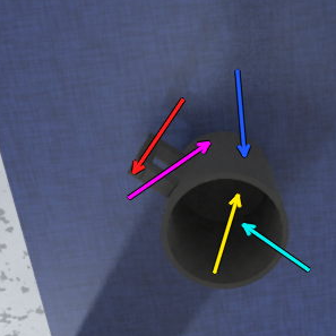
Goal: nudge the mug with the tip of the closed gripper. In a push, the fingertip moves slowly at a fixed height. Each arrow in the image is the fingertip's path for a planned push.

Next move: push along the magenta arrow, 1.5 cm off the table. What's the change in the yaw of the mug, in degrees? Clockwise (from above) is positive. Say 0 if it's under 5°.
34
